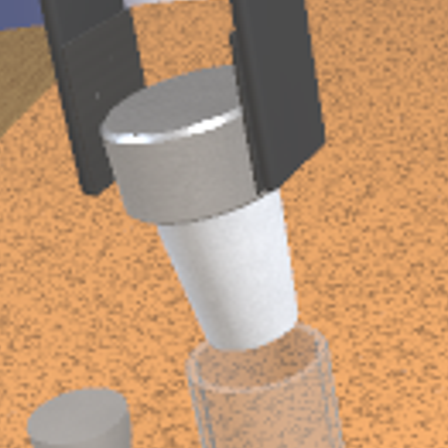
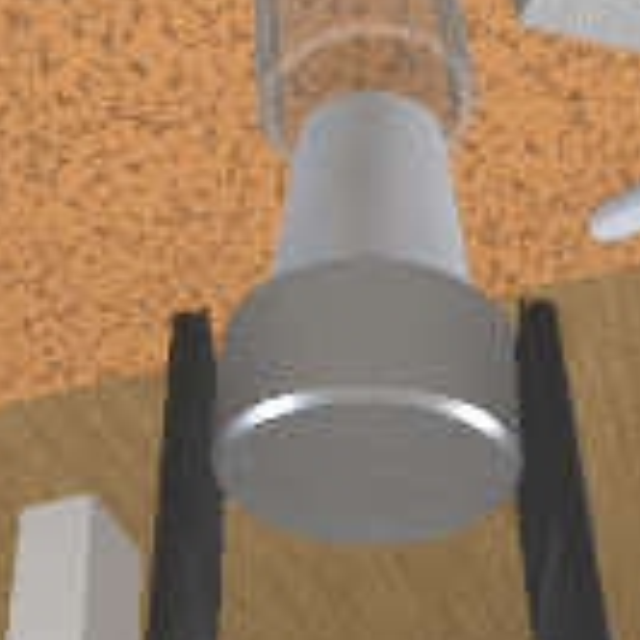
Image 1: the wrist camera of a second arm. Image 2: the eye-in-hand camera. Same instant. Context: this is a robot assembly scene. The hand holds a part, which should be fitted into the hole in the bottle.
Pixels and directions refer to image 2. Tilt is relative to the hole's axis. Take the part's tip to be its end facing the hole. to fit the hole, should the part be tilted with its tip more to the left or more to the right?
left

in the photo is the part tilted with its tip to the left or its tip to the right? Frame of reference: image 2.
right

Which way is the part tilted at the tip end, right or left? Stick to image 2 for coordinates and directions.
Right

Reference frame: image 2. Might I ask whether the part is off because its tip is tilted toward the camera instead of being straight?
Yes

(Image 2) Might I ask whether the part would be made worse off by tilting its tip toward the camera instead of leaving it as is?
Yes

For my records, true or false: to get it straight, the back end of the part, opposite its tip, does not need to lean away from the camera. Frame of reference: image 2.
True
